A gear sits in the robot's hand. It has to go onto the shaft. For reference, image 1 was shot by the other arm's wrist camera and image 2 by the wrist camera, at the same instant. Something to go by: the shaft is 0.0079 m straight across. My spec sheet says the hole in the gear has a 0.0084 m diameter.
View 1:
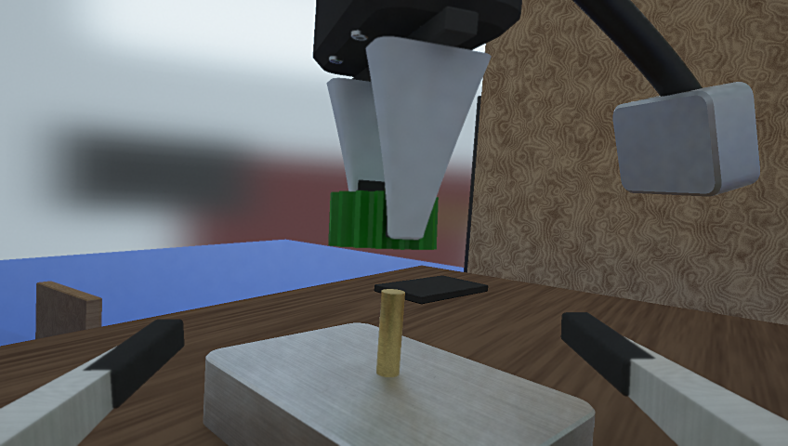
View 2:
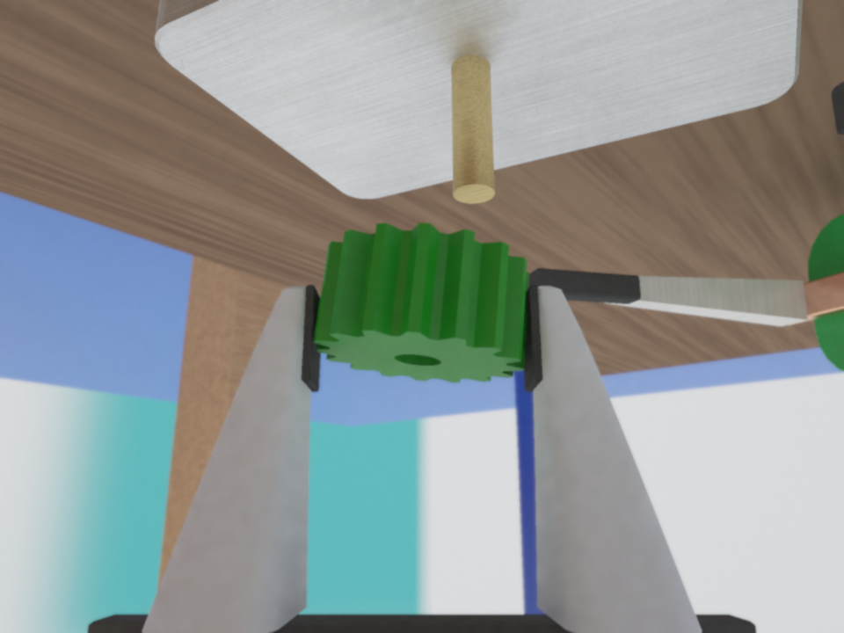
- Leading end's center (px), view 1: [382, 247]
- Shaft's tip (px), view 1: [393, 291]
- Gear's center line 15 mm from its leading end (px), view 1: [384, 204]
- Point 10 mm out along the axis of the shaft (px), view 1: [395, 261]
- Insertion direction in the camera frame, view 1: [-0.07, 0.99, 0.07]
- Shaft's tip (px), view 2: [473, 194]
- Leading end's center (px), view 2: [427, 265]
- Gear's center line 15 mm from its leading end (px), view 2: [419, 343]
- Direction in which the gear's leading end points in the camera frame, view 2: [0.10, -0.95, 0.29]
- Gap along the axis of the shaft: 13.6 mm
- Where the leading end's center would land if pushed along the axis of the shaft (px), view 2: [427, 199]
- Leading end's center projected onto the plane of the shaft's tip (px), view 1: [379, 286]
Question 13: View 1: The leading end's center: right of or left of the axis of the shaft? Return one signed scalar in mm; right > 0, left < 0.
-4.8
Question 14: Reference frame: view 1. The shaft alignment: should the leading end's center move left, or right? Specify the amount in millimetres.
Right, 4.8 mm
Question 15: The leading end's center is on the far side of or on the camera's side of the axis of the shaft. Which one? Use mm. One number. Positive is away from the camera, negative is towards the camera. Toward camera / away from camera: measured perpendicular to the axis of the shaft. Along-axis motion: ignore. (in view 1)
7.6
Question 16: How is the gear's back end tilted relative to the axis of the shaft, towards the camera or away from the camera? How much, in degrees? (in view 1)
Away, 5.5°
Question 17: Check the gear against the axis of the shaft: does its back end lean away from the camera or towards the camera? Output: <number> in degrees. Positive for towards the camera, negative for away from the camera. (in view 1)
-5.5
